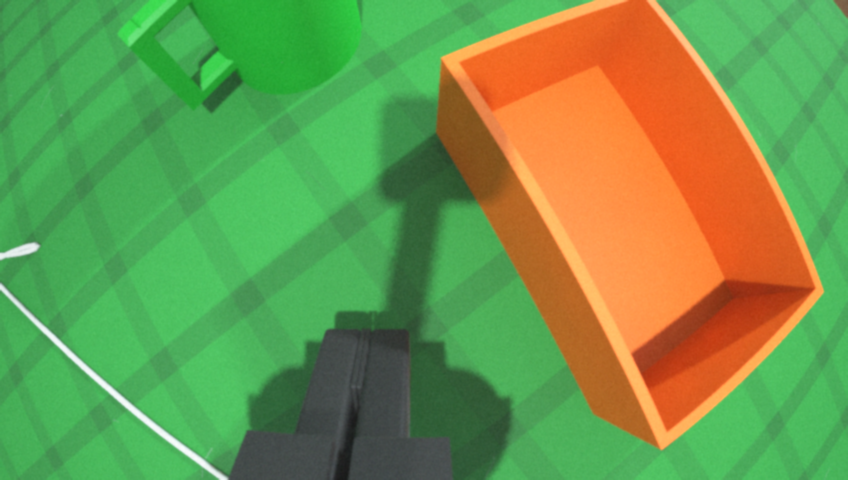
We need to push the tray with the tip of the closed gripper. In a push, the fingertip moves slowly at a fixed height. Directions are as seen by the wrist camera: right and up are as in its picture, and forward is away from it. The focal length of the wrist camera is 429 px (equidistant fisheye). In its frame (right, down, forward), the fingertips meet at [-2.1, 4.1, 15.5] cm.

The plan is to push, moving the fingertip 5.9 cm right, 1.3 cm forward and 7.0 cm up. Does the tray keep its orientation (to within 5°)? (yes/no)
no

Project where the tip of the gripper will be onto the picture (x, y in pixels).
[521, 169]

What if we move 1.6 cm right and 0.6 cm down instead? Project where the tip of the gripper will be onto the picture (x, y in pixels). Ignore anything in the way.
[411, 366]
